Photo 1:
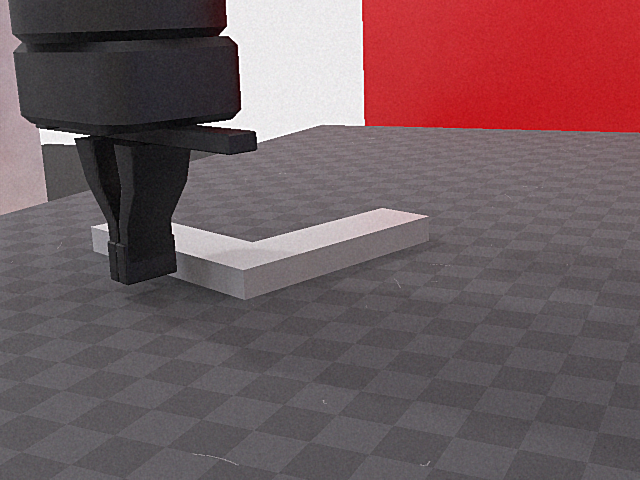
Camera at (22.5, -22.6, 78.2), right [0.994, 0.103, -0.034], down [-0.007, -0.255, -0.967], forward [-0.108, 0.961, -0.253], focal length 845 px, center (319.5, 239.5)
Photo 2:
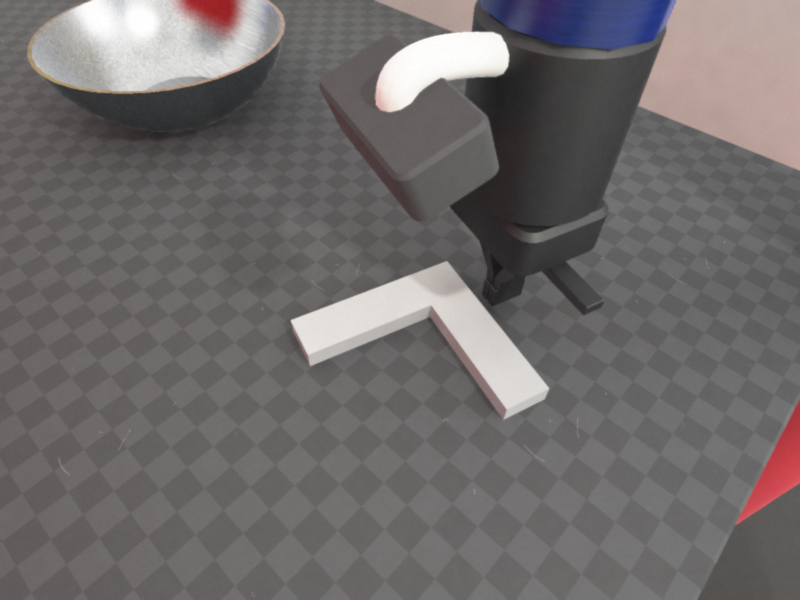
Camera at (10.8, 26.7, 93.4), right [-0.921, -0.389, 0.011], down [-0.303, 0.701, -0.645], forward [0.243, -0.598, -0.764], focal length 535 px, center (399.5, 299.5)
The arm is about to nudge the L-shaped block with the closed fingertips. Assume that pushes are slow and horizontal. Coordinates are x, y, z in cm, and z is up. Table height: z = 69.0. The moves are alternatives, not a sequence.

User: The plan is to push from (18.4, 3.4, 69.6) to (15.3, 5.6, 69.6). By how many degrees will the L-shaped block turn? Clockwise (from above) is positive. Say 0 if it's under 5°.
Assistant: 17

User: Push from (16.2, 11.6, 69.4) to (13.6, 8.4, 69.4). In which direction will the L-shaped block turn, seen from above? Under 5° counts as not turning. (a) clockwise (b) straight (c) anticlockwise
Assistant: c

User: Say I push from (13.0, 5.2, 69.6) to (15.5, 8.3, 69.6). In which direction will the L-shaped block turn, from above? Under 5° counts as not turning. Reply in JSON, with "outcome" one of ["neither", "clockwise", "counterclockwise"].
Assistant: {"outcome": "neither"}

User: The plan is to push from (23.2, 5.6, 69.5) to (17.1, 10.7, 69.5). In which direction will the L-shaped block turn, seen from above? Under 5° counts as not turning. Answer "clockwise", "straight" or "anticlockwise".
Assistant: anticlockwise

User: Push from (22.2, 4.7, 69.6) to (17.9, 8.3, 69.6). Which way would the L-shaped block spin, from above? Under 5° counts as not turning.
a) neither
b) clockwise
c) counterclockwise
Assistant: a

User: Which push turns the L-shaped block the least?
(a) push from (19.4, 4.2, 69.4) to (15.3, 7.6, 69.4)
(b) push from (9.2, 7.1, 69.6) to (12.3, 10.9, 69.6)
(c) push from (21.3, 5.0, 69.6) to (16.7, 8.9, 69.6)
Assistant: (c)

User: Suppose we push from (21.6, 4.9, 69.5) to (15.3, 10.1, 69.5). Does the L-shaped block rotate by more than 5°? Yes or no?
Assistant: No

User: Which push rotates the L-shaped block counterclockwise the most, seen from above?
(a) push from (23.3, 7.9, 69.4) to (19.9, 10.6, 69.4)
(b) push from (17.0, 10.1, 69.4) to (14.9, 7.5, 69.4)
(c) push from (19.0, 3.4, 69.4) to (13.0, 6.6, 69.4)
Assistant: (a)
